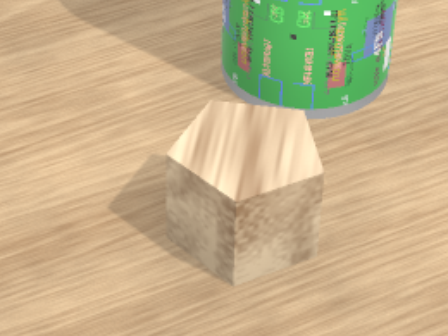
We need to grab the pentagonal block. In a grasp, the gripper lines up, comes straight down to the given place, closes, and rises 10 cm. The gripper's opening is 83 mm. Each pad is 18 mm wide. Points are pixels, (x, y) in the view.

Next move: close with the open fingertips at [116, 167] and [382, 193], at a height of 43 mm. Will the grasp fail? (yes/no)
yes
